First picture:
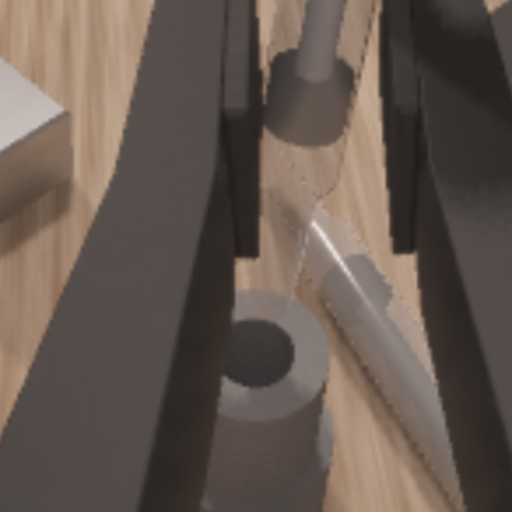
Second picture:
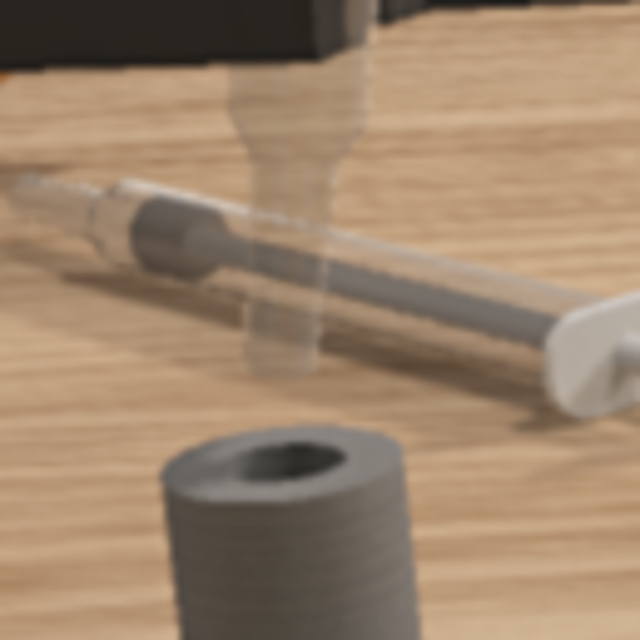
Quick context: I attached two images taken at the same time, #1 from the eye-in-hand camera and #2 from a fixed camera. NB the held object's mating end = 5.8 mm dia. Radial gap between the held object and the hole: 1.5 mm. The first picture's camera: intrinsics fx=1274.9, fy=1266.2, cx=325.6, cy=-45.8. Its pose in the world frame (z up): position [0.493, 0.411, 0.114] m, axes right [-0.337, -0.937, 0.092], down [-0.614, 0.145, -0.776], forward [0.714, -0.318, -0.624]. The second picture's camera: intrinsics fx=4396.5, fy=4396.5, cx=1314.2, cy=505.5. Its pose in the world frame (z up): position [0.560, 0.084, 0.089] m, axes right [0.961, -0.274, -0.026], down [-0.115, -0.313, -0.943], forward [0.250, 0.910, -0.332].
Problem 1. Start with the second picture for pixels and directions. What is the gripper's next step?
Swing the held object's rear end 9.2 degrees to the left and 7.7 degrees away from the viewer, pivoting on its lower end. Shift the held object 1 mm away from the viewer. Then guide it straight in.
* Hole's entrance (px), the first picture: (255, 352)
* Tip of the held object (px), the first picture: (267, 306)
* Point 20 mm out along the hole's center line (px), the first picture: (266, 236)
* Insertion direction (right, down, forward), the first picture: [-0.09, 0.78, 0.62]
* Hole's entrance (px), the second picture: (282, 462)
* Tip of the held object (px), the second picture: (280, 366)
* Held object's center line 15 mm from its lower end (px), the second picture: (294, 161)
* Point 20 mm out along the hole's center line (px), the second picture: (251, 182)
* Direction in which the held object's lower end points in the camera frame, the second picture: [-0.16, 0.90, 0.41]
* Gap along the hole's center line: 7 mm
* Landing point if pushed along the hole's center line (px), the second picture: (291, 466)
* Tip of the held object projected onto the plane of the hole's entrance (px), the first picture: (263, 345)

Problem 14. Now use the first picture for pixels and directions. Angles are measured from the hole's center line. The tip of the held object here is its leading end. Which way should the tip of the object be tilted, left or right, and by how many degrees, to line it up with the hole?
Right, 3.8 degrees
